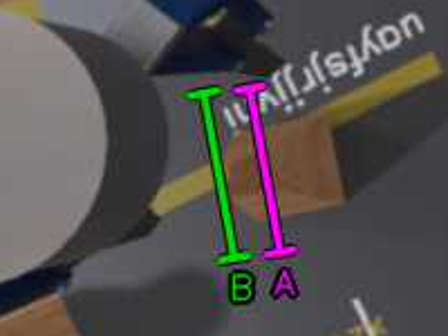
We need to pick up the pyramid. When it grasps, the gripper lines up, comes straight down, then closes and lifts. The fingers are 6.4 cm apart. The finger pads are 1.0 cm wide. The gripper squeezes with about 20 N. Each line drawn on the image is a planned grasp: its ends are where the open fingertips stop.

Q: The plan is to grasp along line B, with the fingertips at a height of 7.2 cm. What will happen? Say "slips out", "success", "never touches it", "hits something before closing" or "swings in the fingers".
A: success
